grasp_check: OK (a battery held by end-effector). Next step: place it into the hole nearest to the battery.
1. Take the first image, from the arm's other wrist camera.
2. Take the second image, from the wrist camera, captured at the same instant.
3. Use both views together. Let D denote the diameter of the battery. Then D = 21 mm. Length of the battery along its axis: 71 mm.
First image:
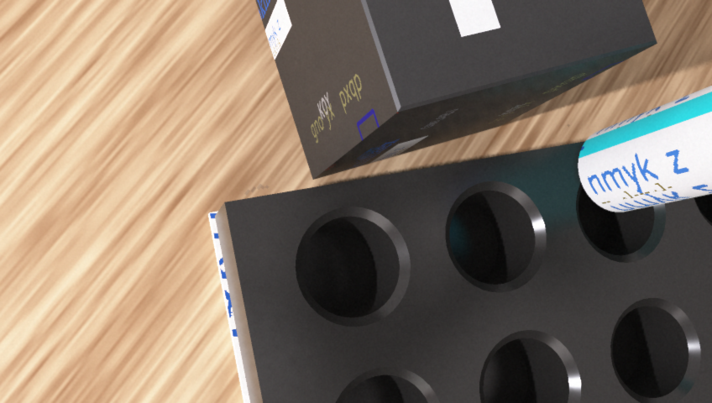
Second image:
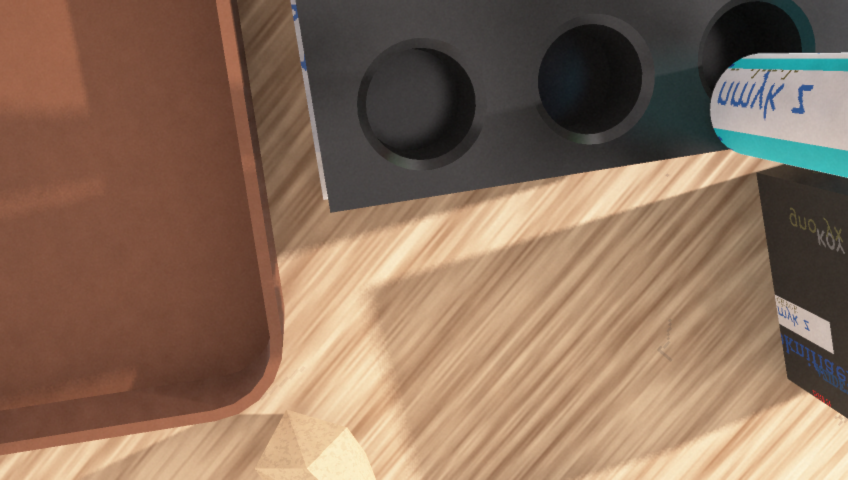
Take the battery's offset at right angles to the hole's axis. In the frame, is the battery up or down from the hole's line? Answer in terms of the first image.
It's up from the line in the frame.
